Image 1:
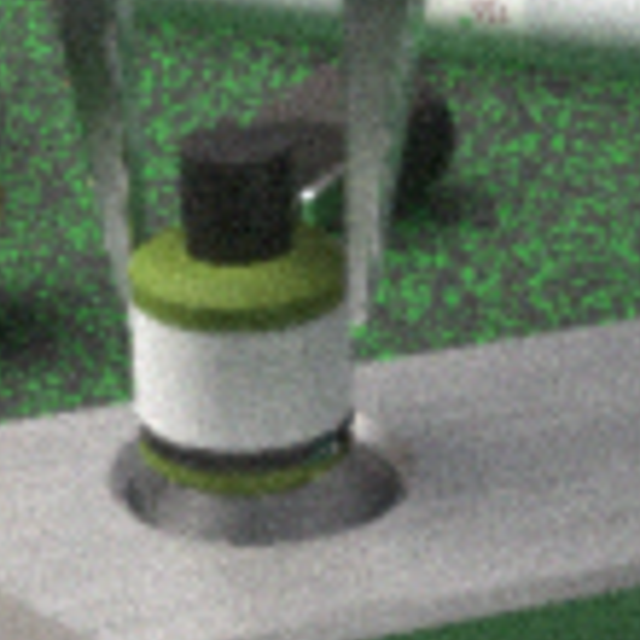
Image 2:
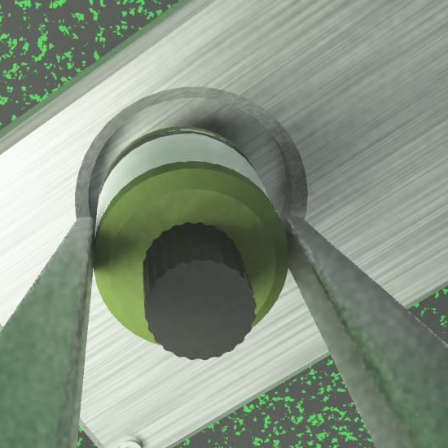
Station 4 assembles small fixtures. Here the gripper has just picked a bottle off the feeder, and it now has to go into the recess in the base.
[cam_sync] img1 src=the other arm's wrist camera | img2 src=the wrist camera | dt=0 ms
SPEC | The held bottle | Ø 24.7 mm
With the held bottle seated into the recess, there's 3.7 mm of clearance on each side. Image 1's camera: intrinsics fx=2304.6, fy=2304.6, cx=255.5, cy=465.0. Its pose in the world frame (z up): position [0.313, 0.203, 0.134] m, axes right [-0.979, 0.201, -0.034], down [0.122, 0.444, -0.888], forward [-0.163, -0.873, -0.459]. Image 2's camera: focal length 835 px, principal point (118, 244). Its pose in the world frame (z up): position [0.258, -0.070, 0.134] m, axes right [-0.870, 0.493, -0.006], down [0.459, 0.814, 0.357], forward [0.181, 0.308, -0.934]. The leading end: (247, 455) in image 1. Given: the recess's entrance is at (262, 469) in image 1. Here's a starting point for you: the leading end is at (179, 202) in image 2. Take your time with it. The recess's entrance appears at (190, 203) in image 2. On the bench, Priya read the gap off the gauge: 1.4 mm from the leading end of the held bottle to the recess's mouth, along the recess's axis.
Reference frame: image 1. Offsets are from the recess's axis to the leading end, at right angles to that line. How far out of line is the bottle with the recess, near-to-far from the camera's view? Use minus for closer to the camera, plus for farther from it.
+1.1 mm
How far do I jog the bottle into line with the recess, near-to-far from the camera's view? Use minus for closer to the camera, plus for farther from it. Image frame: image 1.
-1.1 mm
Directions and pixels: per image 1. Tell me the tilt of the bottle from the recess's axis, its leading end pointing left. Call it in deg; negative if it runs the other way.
-0.1
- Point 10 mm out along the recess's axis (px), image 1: (259, 392)
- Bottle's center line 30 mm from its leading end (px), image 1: (237, 213)
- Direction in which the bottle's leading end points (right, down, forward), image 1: [0.04, 0.89, 0.46]
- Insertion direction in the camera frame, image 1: [0.03, 0.89, 0.46]
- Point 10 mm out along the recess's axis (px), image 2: (196, 224)
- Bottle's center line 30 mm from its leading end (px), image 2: (194, 281)
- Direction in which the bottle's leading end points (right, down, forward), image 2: [0.01, -0.36, 0.93]
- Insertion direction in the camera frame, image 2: [0.01, -0.36, 0.93]
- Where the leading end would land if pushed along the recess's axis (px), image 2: (178, 199)
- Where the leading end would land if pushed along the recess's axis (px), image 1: (247, 465)
